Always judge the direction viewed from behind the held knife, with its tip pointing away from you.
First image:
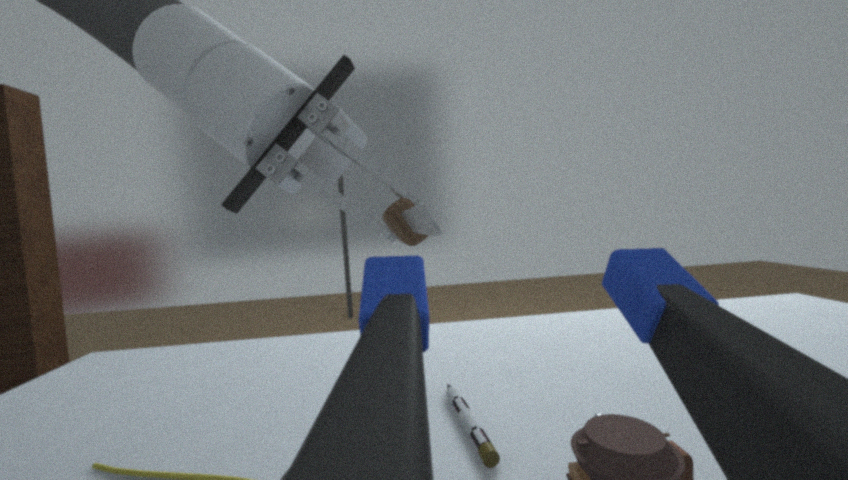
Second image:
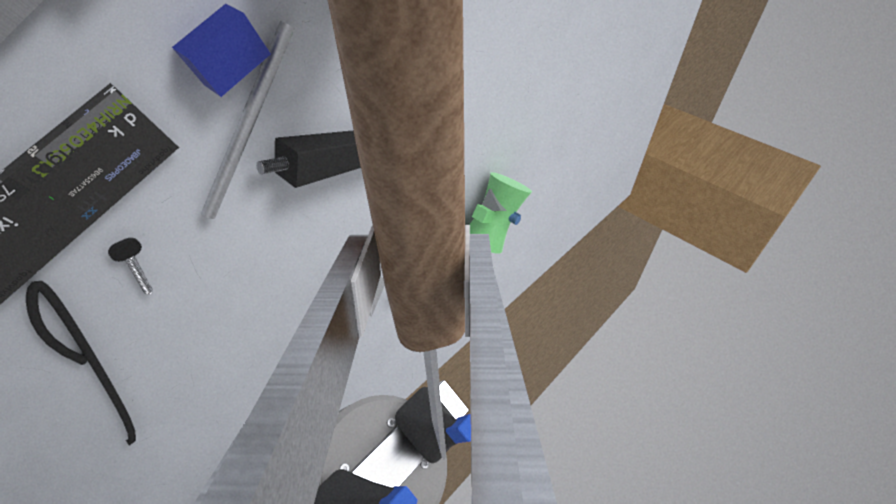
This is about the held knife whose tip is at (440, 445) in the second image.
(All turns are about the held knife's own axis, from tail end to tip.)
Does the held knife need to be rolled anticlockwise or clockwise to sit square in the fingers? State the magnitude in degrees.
Clockwise, 17°

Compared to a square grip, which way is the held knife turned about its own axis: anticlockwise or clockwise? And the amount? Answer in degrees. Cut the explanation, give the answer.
Anticlockwise, 17°
